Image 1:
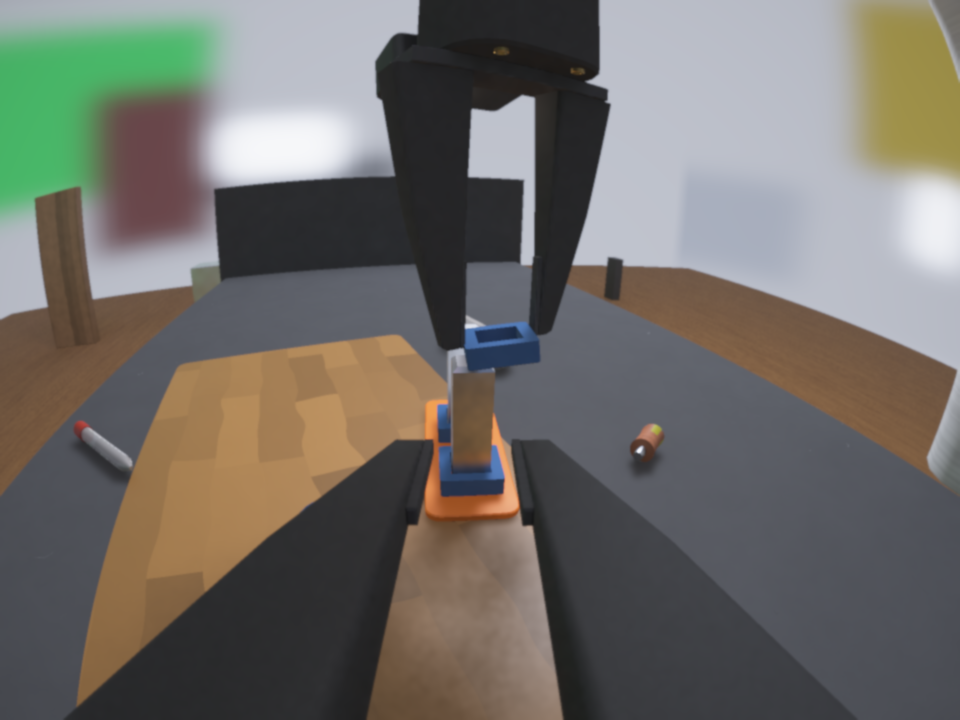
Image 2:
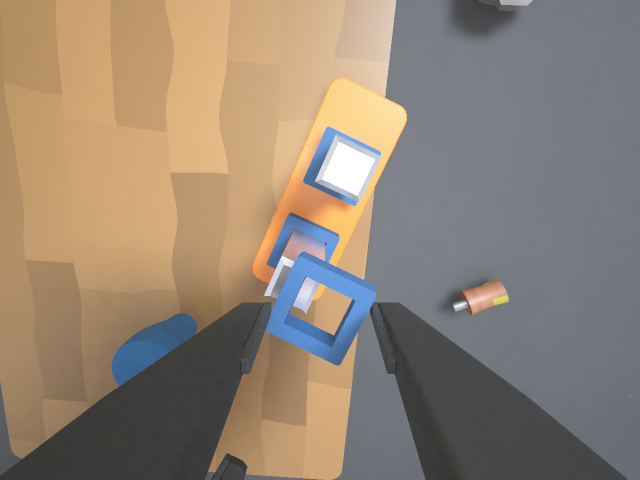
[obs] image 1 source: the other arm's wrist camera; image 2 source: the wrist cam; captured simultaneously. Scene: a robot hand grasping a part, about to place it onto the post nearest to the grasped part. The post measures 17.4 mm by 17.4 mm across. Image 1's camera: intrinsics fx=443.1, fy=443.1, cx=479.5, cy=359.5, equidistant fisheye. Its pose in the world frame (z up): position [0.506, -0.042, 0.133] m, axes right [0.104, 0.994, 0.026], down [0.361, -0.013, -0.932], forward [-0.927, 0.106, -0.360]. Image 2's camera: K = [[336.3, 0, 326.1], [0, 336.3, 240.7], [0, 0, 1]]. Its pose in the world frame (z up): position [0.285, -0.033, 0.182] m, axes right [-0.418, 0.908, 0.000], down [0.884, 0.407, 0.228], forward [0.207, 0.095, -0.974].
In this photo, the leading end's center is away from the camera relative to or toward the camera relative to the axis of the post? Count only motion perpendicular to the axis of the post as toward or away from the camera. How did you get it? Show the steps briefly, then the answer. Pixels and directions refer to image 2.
Image 2: leading end at (321, 303), post at (293, 287)
Image 1: leading end at (499, 355), post at (472, 360)
Let g be the gap along the axis, d the offset away from image 2's camera, and s the offset to the right in image 2
s ≈ 11.2 mm
In image 2 it looks 2.9 mm out along the axis: 0.37 g + 0.92 d - 0.11 s = 2.9
In image 1 it looks 2.6 mm out along the axis: 0.93 g - 0.34 d + 0.13 s = 2.6
Solving: g = 2.5 mm, d = 3.5 mm
So: away

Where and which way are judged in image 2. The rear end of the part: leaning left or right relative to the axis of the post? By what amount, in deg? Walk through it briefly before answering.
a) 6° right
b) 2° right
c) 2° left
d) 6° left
Leading end at (321, 303)
10 mm back along its center line: (318, 312)
If it were straight, that would be at (321, 315)
The difference has a component of 3.1 px left
At about 2.97 px/mm, that's 3.1 / 2.97 = 1.0 mm
Its rear end leans asin(1.0 / 10) = 6° that way, so its leading end points right
So: d

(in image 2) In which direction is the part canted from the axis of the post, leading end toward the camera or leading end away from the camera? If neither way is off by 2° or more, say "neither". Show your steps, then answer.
Leading end at (321, 303)
10 mm back along its center line: (318, 312)
If it were straight, that would be at (321, 315)
The difference has a component of 1.7 px toward the camera
At about 2.75 px/mm, that's 1.7 / 2.75 = 0.6 mm
Its rear end leans asin(0.6 / 10) = 3° that way, so its leading end points away from the camera
So: away

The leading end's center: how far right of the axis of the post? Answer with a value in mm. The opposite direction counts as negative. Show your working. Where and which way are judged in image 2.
Leading end at (321, 303), post at (293, 287)
Gap along the axis ≈ 2.4 mm
Pushed straight on, it lands at (321, 300)
Its miss has a component of 30.1 px right
Scale that way ≈ 2.7 px/mm
Offset = 30.1 / 2.7 = 11.1 mm
So: +11.1

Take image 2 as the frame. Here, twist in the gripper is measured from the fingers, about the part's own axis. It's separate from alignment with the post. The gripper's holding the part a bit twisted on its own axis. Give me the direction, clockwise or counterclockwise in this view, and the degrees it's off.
Clockwise, 25°
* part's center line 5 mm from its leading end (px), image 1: (498, 343)
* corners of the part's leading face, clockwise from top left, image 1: (463, 348), (526, 340), (541, 362), (468, 371)
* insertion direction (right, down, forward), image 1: [-0.03, 0.93, 0.36]
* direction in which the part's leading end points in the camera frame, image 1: [0.09, 0.93, 0.34]
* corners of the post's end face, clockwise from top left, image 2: (283, 264), (317, 279), (302, 309), (269, 295)
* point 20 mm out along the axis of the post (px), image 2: (287, 310)
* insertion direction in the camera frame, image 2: [0.00, -0.23, 0.97]
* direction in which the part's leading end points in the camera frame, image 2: [0.09, -0.15, 0.98]
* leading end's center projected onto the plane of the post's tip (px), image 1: (499, 360)
